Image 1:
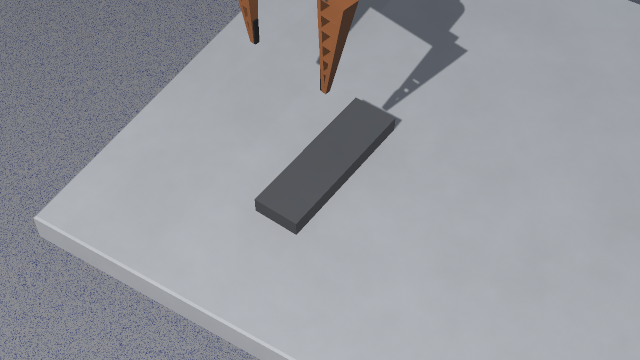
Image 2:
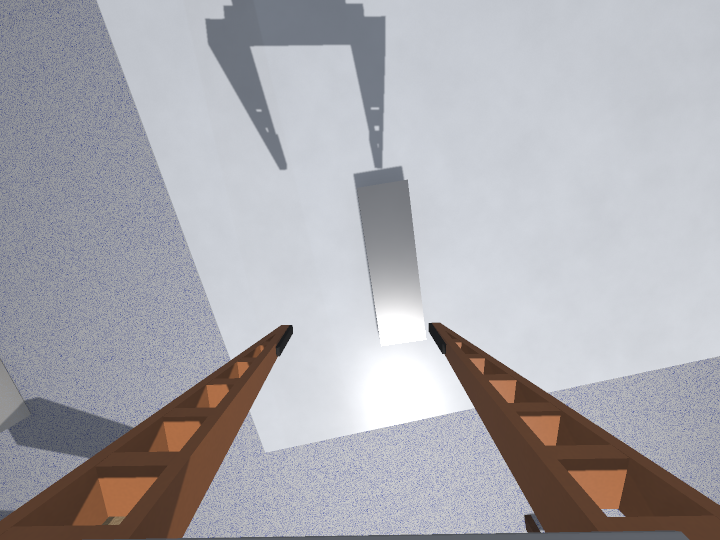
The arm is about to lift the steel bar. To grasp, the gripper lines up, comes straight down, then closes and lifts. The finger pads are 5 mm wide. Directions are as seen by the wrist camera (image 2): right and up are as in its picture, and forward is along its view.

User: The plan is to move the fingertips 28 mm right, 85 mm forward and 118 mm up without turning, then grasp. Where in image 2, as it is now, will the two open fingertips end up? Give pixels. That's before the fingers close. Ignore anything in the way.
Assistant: [350, 170] and [435, 169]

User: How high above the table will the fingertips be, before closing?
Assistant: 7 mm

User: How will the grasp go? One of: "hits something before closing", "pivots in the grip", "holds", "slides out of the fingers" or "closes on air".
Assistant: closes on air
